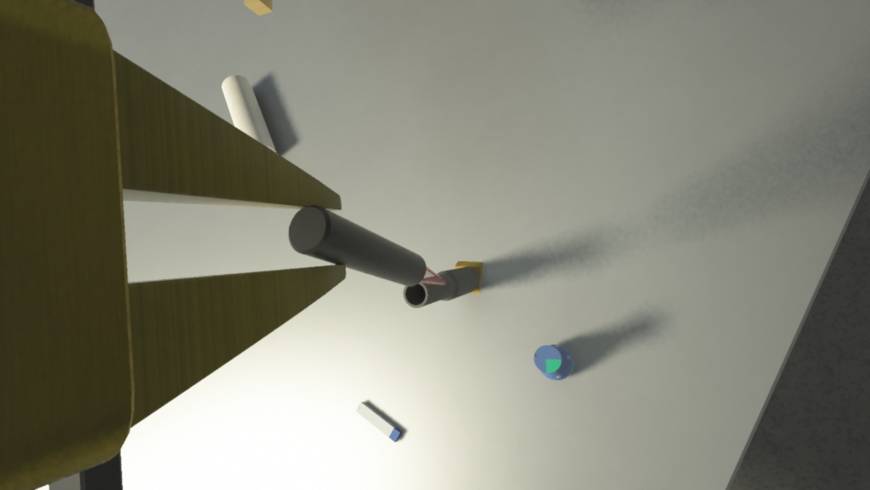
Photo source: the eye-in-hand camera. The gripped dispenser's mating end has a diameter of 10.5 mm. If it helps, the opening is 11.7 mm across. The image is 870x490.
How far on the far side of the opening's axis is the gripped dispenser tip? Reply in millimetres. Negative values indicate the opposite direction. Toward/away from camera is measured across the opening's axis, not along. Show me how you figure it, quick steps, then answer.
Leading end at [443, 282], opening at [415, 294]
Gap along the axis ≈ 2.8 mm
Pushed straight in, it lands at [445, 282]
Its miss has a component of 32.4 px towards the camera
Scale that way ≈ 1.78 px/mm
Offset = 32.4 / 1.78 = 18.2 mm
=> -18.2
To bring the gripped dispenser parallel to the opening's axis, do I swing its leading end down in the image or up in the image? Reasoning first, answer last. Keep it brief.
Leading end at [443, 282]
50 mm back along its center line: [401, 265]
If it were straight, that would be at [399, 293]
The difference has a component of 26.5 px up in the image
At about 2.51 px/mm, that's 26.5 / 2.51 = 10.6 mm
Its tail end leans asin(10.6 / 50) = 12° that way, so its leading end points down in the image
=> up
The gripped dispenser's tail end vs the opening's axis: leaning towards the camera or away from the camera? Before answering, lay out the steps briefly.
Leading end at [443, 282]
50 mm back along its center line: [401, 265]
If it were straight, that would be at [399, 293]
The difference has a component of 7.4 px towards the camera
At about 2.25 px/mm, that's 7.4 / 2.25 = 3.3 mm
Its tail end leans asin(3.3 / 50) = 4° that way, so its leading end points away from the camera
=> towards
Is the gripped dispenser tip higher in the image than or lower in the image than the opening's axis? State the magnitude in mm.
1.9 mm higher
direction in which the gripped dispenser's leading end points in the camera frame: [0.36, 0.21, 0.91]
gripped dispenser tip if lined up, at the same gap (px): [413, 294]
